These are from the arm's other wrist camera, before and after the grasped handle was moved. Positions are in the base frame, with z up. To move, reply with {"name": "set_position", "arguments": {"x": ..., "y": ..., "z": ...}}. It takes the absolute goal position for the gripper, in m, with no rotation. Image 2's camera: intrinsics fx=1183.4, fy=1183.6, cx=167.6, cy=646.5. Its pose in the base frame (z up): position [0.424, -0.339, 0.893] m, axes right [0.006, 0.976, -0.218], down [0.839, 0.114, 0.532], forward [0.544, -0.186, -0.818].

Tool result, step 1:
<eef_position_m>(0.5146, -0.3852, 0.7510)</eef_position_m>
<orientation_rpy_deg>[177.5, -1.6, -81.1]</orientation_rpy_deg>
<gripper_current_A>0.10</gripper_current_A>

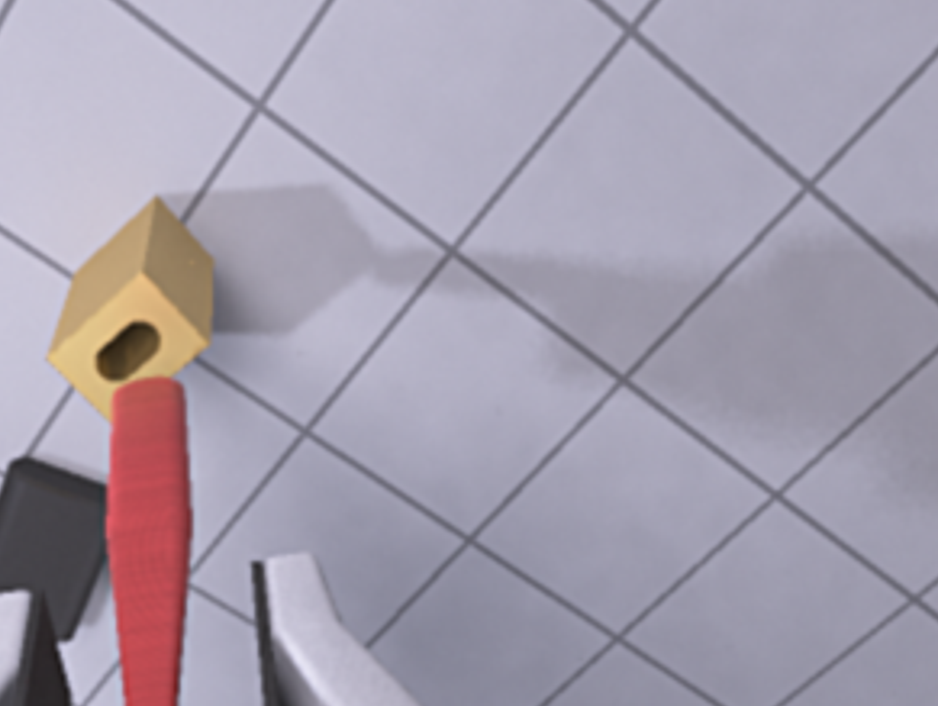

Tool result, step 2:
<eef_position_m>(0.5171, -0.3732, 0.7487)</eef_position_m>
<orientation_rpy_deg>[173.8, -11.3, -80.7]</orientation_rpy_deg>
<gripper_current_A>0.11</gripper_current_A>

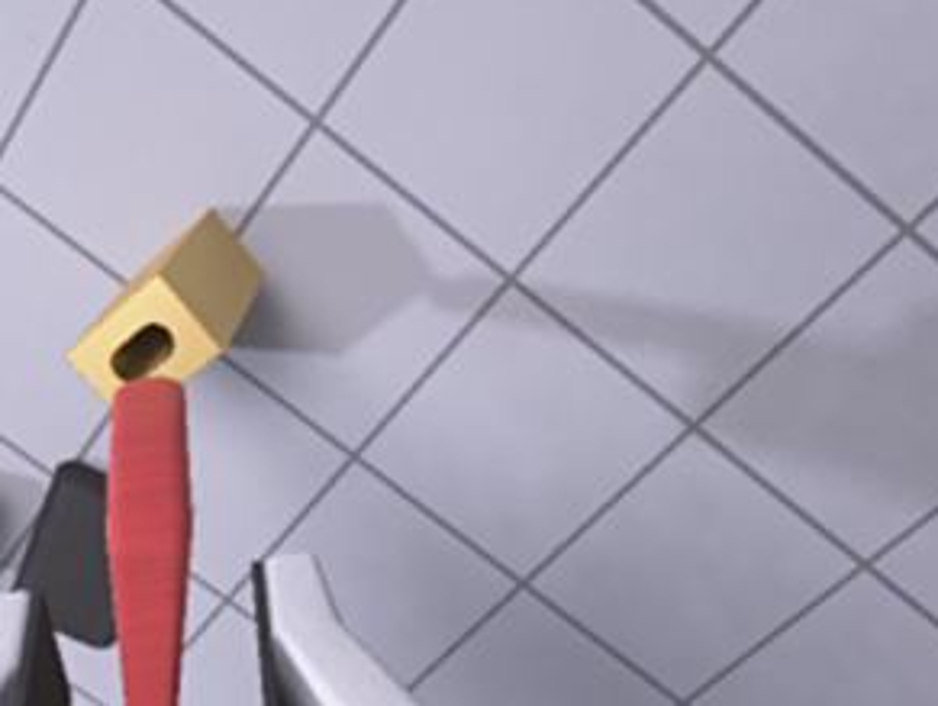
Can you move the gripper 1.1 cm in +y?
{"name": "set_position", "arguments": {"x": 0.5171, "y": -0.3622, "z": 0.7487}}

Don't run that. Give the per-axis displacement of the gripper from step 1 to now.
(0.0025, 0.0120, -0.0023)

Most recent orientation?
[173.8, -11.3, -80.7]
